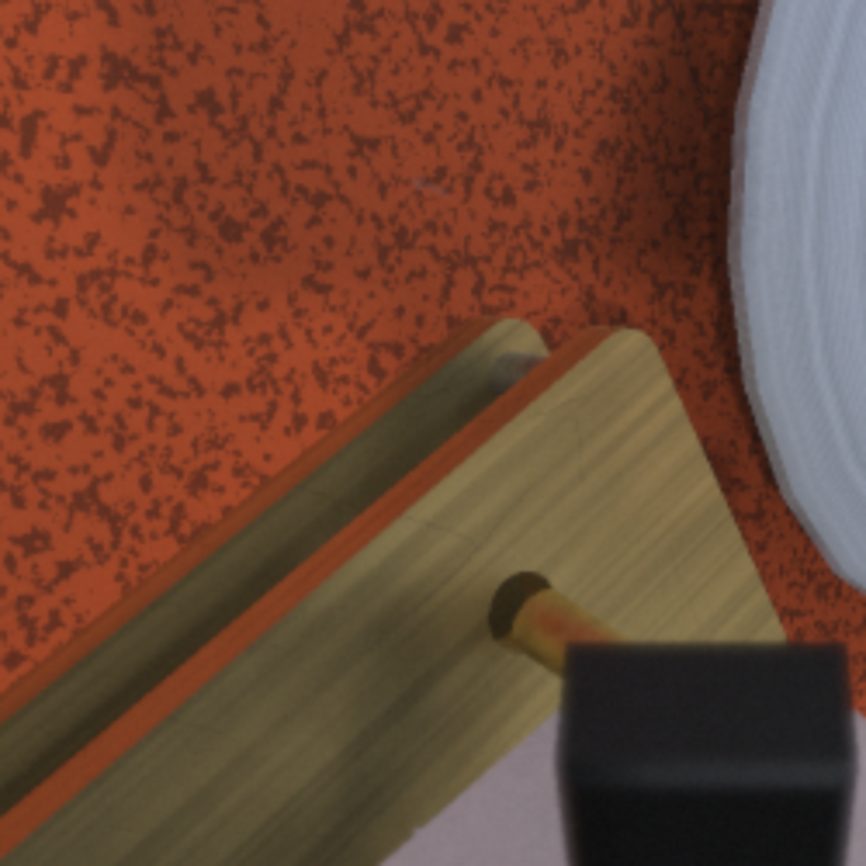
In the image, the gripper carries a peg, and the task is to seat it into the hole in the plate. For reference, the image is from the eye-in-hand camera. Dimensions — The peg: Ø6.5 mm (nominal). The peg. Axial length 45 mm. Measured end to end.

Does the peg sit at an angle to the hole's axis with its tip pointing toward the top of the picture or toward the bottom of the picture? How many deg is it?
13 degrees up
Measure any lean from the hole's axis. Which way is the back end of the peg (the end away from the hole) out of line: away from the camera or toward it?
Away from the camera
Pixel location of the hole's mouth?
(523, 612)
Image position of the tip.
(529, 614)
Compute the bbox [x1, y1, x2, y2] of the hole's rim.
[488, 571, 556, 653]
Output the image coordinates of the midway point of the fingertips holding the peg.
(706, 719)
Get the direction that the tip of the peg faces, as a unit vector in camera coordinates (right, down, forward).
[-0.75, -0.48, 0.46]
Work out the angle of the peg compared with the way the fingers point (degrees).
49
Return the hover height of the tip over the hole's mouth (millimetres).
0.9
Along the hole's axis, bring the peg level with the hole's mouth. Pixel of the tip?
(523, 612)
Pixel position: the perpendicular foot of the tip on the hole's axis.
(528, 614)
